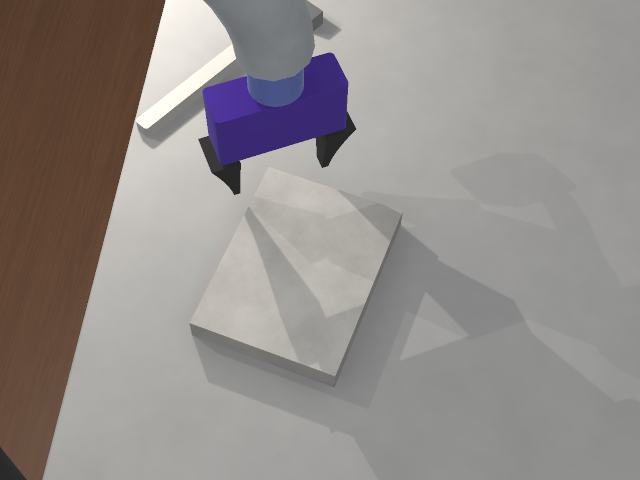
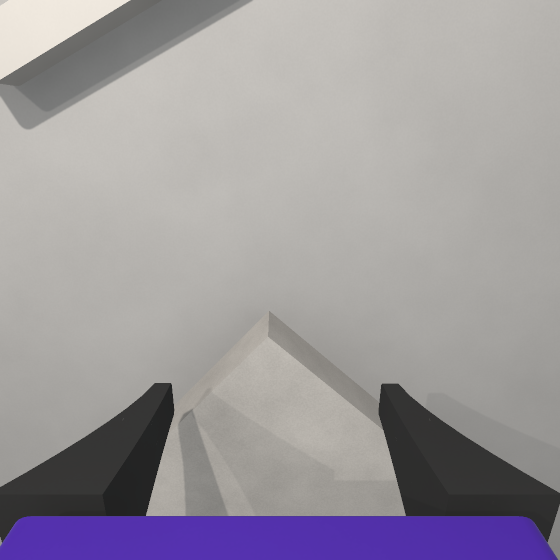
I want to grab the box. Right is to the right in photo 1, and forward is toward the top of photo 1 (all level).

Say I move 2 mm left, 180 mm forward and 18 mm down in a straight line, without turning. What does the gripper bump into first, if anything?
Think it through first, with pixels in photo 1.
Path of the gripper's tip: (279, 175) to (281, 48)
Height above the table: 39 mm to 21 mm
Nothing is in the way.
Answer: Nothing
